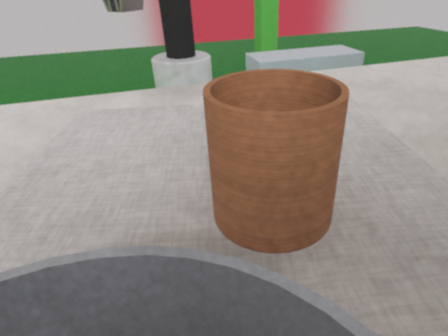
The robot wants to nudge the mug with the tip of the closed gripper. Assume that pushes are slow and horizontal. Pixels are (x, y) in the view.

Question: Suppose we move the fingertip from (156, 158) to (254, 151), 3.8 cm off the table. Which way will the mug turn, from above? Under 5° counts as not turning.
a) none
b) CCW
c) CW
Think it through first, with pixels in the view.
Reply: In the view, it goes mostly right.
The center of mass is at (268, 158). Projected to the push's height, it's at (269, 150).
The push's line passes through the center of mass.
Pushing right, through the center of mass, slides it with almost no turn.
Answer: a
